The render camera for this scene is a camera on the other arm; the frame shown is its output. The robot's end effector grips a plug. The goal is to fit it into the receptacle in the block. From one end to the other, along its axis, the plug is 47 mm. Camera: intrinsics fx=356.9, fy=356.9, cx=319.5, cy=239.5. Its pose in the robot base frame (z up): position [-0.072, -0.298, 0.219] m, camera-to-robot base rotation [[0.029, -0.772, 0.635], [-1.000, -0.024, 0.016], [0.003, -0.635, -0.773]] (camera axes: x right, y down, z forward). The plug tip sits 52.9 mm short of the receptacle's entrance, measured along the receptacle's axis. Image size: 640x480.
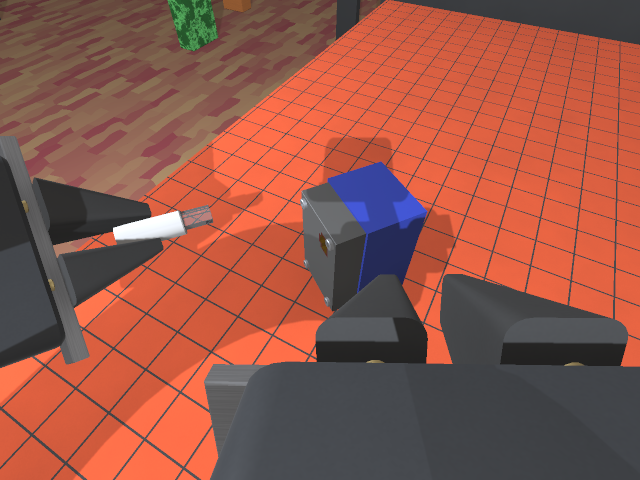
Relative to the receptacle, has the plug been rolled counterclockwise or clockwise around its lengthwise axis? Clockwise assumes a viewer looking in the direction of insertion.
Clockwise
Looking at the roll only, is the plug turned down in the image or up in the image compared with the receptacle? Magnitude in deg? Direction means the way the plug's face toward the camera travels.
Down, 34 degrees
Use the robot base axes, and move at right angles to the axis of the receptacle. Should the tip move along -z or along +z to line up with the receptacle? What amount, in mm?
-z, 16.0 mm
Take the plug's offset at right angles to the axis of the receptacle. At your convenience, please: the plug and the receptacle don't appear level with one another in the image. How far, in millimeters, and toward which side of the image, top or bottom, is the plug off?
Toward the top, 36.4 mm
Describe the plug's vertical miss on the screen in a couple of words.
Too far up
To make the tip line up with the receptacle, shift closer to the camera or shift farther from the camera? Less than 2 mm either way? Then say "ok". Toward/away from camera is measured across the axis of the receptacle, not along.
Closer
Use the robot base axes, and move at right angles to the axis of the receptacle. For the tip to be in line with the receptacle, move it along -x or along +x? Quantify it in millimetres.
-x, 30.5 mm
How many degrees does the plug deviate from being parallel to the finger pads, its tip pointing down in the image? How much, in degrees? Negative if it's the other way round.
2
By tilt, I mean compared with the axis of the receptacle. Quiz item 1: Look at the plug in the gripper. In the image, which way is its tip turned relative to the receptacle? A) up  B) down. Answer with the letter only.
B
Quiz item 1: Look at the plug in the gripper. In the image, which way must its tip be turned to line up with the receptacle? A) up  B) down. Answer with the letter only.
A
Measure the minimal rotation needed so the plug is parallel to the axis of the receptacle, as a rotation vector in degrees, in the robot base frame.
[-2, -1, 2]
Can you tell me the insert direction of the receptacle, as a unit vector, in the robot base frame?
[0.46, -0.89, 0.00]
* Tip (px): [211, 215]
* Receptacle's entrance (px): [324, 244]
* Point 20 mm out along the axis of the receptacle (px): [291, 256]
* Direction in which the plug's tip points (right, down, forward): [0.92, -0.29, 0.28]
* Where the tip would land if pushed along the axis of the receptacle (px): [299, 187]
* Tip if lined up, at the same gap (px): [234, 278]
